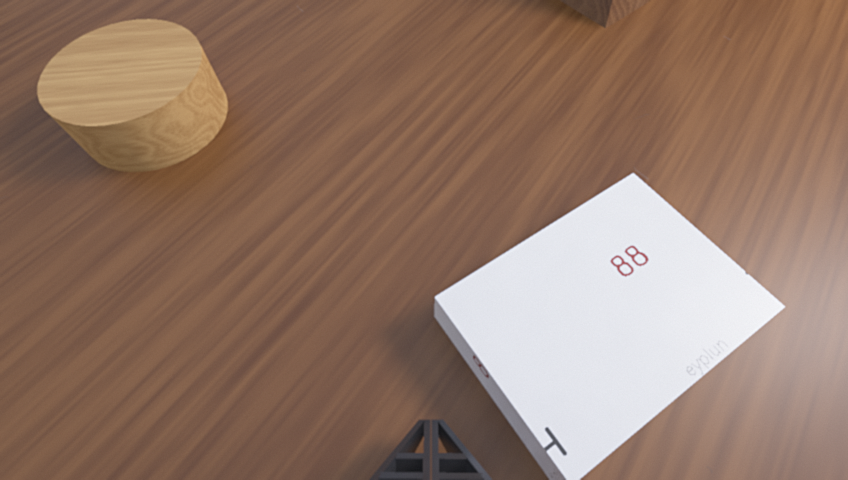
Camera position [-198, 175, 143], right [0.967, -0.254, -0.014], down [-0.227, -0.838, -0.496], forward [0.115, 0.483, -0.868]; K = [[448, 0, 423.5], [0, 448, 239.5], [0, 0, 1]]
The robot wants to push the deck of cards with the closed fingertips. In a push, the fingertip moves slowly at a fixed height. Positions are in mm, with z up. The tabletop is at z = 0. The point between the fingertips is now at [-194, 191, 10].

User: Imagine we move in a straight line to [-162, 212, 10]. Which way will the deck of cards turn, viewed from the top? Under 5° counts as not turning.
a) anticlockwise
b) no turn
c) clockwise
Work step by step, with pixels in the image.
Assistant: The push goes from [431, 426] to [513, 326].
In the image, it goes mostly up.
The center of mass is at [598, 311].
The push's line passes left of the center of mass.
Pushing up, left of the center of mass, turns it clockwise.
Answer: c
